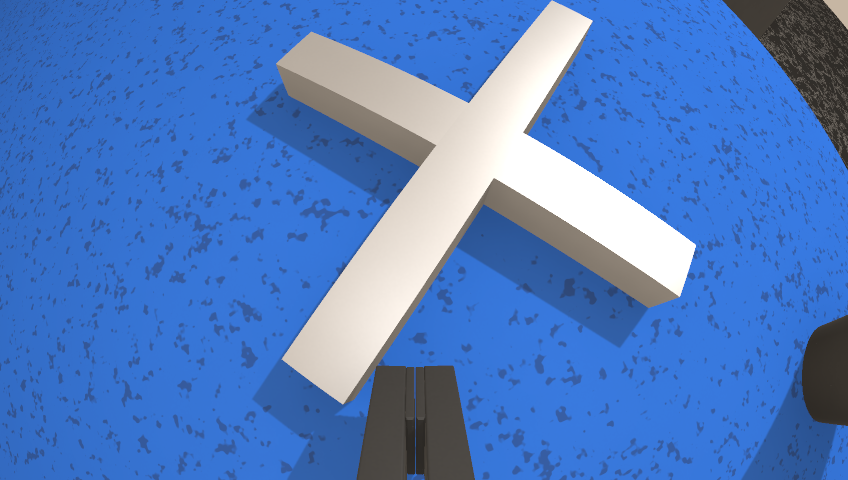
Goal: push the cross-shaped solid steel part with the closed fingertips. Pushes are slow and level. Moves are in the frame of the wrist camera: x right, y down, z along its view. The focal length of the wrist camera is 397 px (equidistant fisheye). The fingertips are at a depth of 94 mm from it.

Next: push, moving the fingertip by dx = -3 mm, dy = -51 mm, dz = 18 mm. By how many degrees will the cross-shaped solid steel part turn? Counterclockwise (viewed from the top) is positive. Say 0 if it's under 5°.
-21

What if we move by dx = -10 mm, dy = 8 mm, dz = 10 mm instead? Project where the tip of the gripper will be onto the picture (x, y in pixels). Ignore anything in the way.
(379, 411)

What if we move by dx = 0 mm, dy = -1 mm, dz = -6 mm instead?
(414, 403)

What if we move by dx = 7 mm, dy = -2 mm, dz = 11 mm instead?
(440, 378)

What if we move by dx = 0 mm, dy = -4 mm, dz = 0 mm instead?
(415, 384)

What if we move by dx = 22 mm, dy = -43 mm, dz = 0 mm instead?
(508, 223)

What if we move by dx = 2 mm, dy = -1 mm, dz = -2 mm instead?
(422, 398)
